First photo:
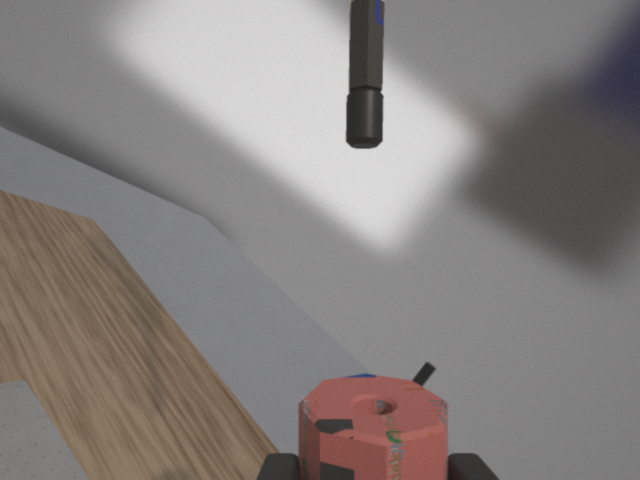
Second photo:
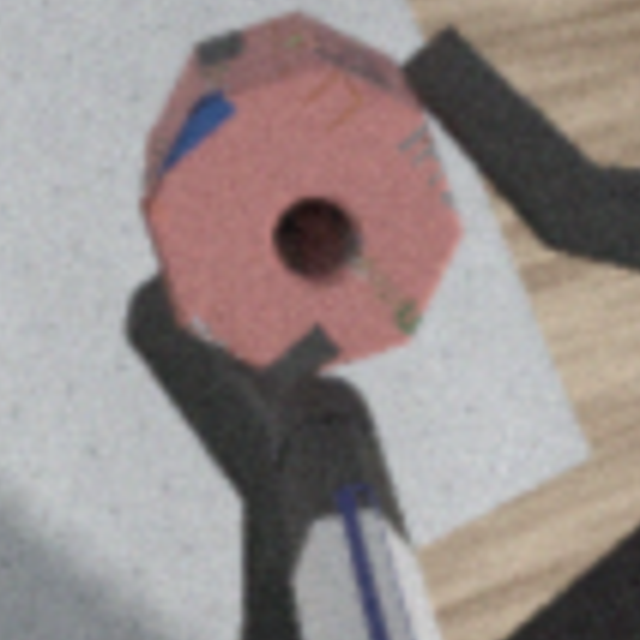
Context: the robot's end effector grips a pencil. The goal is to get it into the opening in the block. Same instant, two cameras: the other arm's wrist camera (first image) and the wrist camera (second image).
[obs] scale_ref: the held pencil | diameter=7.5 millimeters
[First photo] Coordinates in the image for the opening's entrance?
(373, 403)
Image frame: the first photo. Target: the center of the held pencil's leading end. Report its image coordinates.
(363, 146)
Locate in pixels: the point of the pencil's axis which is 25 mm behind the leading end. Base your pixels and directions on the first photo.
(366, 20)
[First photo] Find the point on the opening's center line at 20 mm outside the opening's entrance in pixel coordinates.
(374, 305)
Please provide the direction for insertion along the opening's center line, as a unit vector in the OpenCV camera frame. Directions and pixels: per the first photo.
[0.00, 1.00, 0.03]
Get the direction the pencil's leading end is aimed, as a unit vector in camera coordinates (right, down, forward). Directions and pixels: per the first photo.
[-0.01, 1.00, 0.04]
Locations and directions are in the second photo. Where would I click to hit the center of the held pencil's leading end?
(319, 419)
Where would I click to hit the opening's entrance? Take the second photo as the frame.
(314, 240)
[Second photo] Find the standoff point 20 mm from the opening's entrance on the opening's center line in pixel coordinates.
(326, 296)
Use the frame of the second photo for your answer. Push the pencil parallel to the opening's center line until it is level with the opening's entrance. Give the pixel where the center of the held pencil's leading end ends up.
(289, 243)
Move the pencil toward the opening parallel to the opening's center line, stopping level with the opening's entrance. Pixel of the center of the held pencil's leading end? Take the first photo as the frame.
(363, 401)
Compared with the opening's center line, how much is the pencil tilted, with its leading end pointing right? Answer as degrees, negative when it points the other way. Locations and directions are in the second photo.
-1
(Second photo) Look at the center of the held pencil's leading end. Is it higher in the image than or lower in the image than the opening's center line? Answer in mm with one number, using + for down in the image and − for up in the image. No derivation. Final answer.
+0.3
